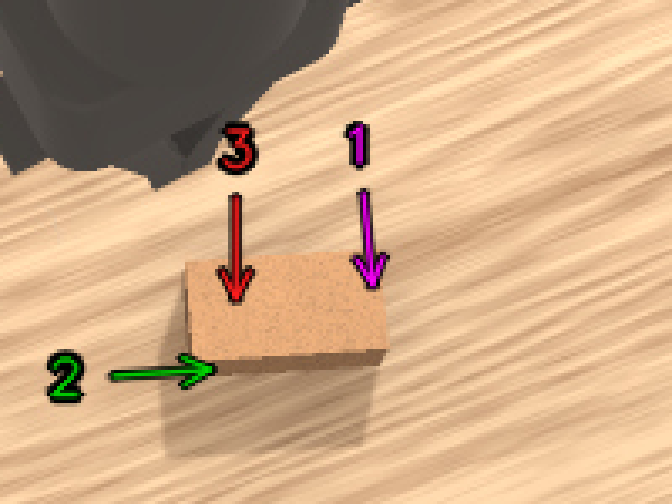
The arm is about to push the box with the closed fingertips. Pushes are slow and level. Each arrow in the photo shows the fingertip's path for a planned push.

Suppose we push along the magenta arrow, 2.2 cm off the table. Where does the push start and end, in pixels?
From [363, 192] to [372, 284]

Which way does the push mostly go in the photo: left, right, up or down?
down

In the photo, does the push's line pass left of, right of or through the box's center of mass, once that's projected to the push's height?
Right of it

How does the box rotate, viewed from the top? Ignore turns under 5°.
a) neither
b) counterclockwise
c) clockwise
c
